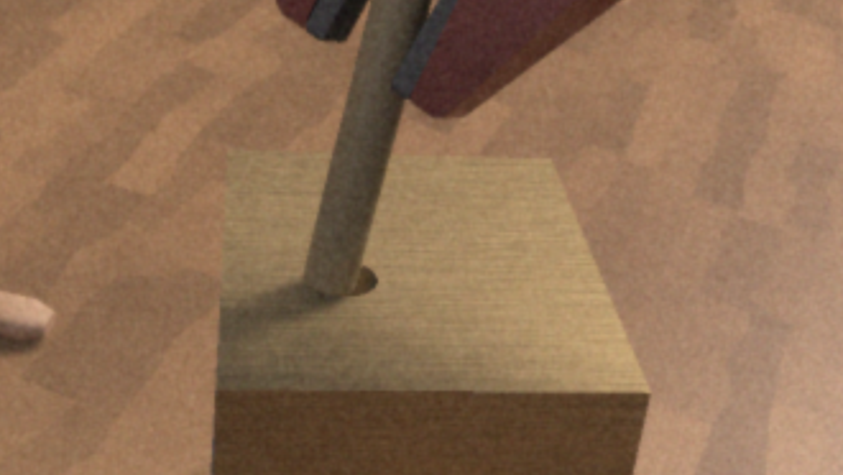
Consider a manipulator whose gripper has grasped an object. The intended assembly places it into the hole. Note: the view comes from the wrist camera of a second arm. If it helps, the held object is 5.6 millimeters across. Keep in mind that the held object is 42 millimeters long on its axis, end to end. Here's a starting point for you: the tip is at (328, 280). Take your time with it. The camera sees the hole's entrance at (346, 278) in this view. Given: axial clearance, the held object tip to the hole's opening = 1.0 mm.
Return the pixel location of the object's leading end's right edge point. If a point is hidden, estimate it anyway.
(355, 286)
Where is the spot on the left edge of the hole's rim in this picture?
(315, 276)
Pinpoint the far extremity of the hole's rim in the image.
(347, 261)
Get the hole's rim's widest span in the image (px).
63 px
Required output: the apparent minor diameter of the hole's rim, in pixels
35 px
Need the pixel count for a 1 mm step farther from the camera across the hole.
5.3
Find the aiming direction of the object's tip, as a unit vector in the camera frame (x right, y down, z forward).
[-0.24, 0.91, 0.34]
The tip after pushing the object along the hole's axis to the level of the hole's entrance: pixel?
(328, 288)
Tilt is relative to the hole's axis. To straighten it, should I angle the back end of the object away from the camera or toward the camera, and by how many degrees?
Toward the camera, 7 degrees
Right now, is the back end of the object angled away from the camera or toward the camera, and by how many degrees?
Away from the camera, 7 degrees
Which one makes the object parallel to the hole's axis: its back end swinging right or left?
left
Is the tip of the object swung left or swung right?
It's swung left.
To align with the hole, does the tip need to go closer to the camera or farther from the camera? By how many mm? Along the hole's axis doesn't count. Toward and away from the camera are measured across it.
farther, 2.1 mm
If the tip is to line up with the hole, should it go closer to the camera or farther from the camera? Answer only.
farther
